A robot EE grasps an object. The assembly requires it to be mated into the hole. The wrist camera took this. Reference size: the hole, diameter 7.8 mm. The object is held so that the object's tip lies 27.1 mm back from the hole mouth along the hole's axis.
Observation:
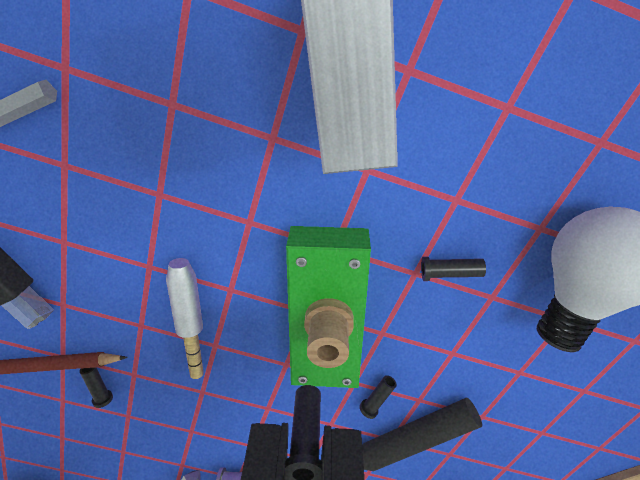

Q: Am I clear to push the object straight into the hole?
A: No. Shift the object 5.3 mm right and 11.7 mm away from the camera. Then slide it straight in.
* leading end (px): (308, 393)
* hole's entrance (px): (327, 353)
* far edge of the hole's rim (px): (327, 360)
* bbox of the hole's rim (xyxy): [316, 345, 338, 361]
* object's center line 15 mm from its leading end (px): (305, 443)
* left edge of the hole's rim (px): (316, 352)
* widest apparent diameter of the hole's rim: 22 px
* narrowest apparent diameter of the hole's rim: 16 px
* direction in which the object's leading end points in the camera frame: [0.03, -0.49, 0.87]
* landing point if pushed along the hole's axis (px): (313, 327)
